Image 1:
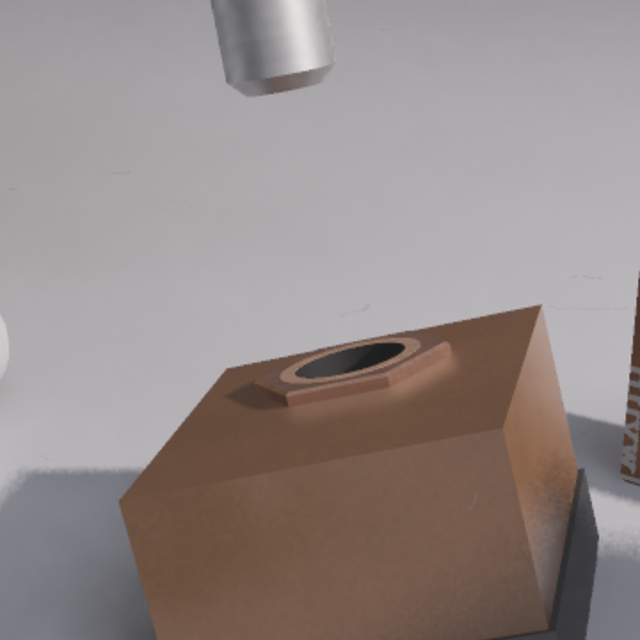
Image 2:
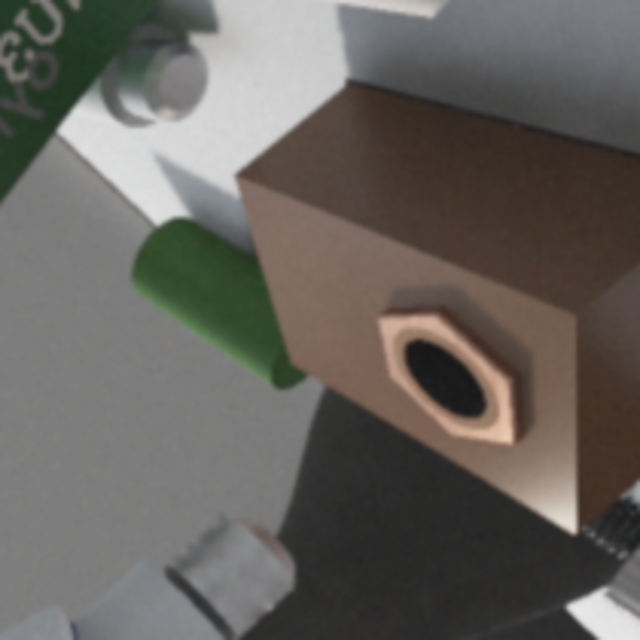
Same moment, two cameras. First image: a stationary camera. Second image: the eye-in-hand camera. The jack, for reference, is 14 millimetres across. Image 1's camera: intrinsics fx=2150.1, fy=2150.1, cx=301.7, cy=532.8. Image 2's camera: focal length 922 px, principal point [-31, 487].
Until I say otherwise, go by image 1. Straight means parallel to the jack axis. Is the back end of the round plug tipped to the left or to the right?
right
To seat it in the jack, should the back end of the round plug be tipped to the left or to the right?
left
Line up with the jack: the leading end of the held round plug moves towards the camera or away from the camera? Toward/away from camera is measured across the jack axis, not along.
Towards
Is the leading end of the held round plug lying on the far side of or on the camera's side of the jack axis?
Far side
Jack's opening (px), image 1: [350, 360]
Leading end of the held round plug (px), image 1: [284, 89]
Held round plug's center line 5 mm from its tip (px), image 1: [276, 47]
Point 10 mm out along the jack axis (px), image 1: [330, 281]
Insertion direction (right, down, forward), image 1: [0.24, 0.93, 0.28]
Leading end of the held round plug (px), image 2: [267, 540]
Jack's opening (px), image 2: [443, 379]
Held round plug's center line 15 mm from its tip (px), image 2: [184, 617]
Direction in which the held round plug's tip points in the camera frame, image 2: [0.74, -0.67, 0.02]
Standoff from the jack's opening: 33.3 mm
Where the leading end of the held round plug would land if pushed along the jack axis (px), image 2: [458, 385]
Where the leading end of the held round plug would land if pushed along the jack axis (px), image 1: [350, 355]
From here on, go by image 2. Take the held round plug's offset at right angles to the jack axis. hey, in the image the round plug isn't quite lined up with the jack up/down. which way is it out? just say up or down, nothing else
down
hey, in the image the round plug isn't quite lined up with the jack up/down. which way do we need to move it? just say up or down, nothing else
up
